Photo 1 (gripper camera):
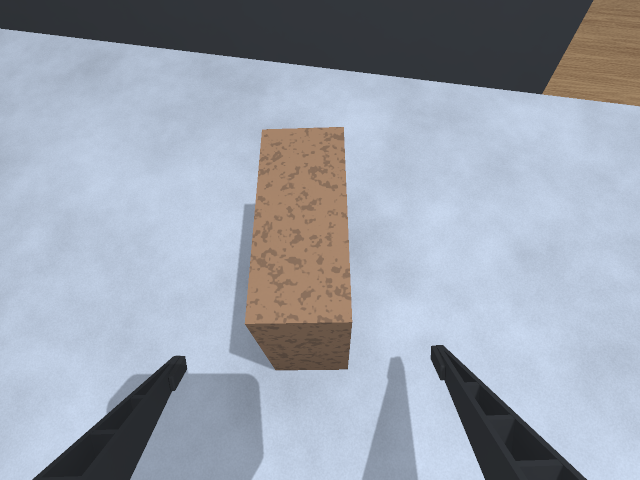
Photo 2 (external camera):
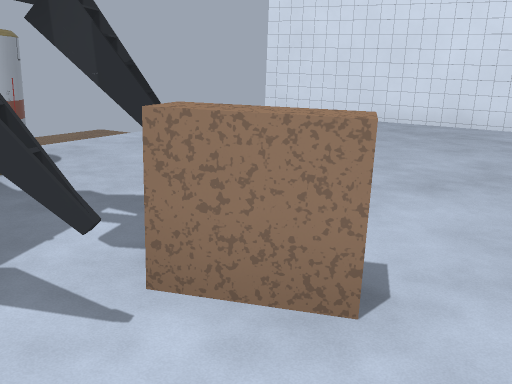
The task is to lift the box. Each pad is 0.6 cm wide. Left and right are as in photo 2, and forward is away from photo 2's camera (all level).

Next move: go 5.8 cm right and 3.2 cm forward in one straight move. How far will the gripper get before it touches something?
About 4.7 cm
